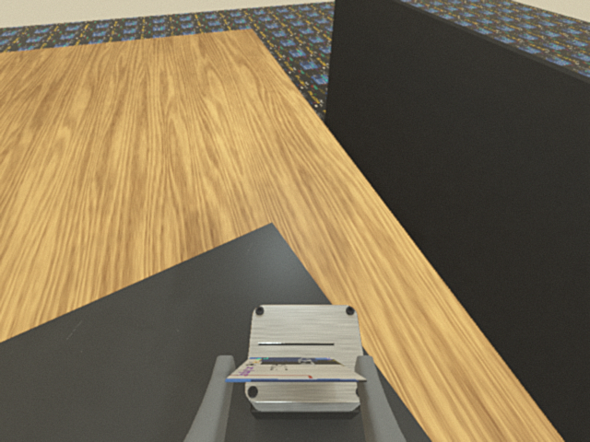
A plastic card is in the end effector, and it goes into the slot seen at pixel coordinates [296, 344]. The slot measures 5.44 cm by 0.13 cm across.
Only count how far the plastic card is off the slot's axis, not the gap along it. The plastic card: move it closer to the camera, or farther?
Farther
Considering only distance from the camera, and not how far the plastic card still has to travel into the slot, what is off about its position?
It is too close to the camera
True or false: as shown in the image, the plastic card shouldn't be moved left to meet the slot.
True
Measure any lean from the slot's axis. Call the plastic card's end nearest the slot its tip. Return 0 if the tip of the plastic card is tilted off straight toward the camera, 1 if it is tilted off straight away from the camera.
1
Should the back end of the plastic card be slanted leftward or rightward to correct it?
It should be slanted leftward.
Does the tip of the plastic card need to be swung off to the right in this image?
Yes.
